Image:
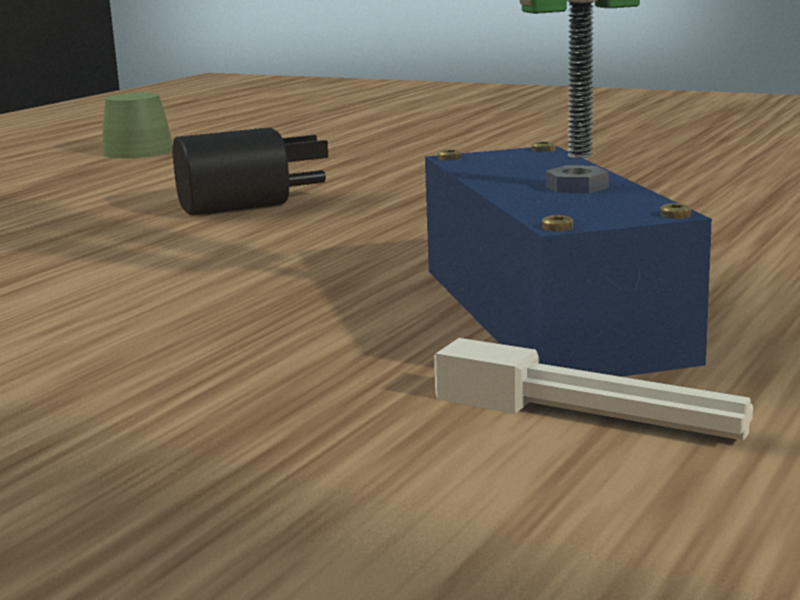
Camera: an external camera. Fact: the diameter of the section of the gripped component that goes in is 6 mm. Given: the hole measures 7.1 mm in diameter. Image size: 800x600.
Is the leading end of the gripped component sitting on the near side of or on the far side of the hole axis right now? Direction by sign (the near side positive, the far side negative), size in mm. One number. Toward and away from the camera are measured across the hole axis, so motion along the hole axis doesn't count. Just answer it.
-0.2
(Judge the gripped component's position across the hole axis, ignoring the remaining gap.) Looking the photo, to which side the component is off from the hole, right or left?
Right
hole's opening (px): (577, 171)
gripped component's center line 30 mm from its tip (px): (581, 25)
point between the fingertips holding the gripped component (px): (580, 9)
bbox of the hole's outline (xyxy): [561, 168, 592, 174]
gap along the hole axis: 3.5 mm
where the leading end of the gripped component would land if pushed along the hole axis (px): (580, 170)
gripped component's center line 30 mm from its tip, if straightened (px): (581, 25)
